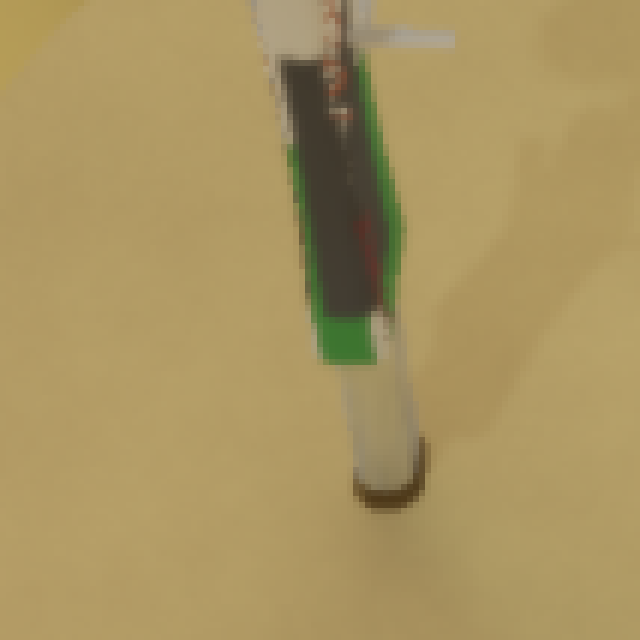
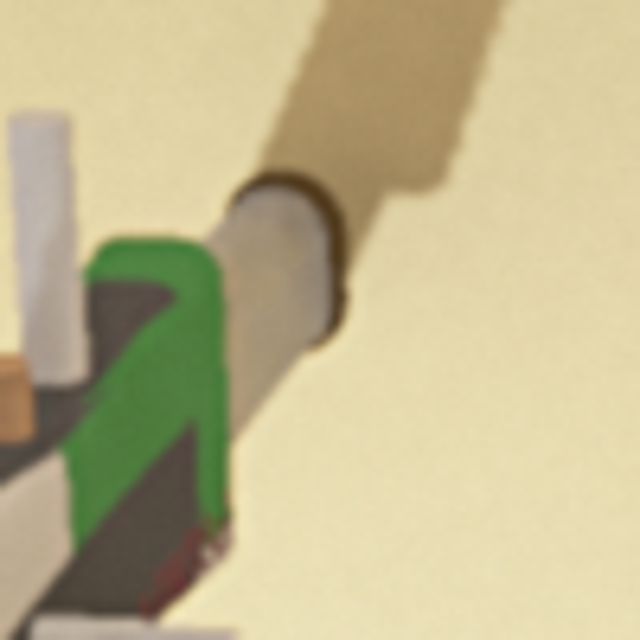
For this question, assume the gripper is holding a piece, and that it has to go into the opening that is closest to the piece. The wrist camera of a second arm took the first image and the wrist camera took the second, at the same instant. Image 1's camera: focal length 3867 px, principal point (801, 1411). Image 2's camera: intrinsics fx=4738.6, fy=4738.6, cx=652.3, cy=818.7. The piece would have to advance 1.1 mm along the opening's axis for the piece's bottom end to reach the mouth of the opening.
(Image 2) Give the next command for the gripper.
It's lined up and straight, so guide it straight in.
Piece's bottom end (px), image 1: (388, 455)
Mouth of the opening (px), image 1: (390, 468)
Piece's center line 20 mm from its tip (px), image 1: (347, 222)
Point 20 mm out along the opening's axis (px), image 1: (349, 237)
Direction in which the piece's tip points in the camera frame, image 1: [0.02, 0.43, 0.90]
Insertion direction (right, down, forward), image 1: [0.02, 0.43, 0.90]
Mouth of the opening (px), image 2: (286, 263)
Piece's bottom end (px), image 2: (278, 269)
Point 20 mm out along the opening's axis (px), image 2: (124, 455)
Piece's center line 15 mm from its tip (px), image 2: (159, 409)
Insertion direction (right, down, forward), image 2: [0.18, -0.40, 0.90]
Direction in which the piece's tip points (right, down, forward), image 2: [0.18, -0.40, 0.90]
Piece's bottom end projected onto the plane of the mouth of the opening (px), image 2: (286, 260)
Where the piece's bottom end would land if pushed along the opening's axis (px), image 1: (390, 466)
